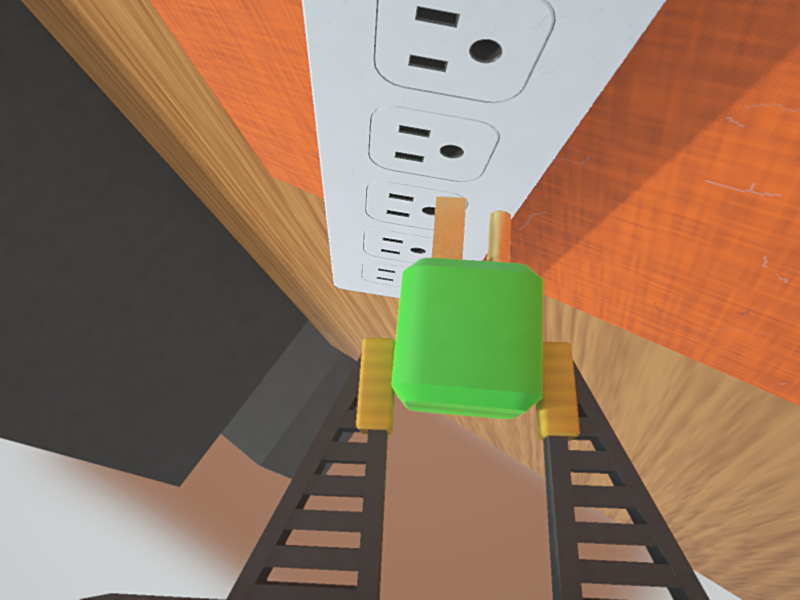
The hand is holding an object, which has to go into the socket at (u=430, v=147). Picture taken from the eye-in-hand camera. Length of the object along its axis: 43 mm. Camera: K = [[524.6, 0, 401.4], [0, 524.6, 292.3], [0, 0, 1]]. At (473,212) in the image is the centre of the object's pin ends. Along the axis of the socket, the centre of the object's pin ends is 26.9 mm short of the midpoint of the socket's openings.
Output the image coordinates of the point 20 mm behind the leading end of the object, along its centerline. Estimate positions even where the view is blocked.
(468,298)

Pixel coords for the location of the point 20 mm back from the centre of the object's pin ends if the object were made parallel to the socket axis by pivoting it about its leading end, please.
(464,298)

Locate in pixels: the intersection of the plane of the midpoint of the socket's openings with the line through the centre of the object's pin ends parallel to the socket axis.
(484,109)

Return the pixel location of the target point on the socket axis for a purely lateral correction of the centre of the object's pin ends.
(417,238)

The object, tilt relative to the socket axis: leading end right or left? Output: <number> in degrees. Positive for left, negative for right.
2.7

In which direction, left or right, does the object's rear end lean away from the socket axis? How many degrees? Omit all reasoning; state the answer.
2.7 degrees right

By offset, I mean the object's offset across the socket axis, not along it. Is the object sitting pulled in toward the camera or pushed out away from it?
Pulled in toward the camera, 18.7 mm.

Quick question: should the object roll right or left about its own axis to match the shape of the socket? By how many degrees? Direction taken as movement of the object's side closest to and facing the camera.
8.4 degrees right

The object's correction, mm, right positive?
-12.4 mm

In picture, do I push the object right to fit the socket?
No

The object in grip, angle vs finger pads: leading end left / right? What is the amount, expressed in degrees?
3.2 degrees right
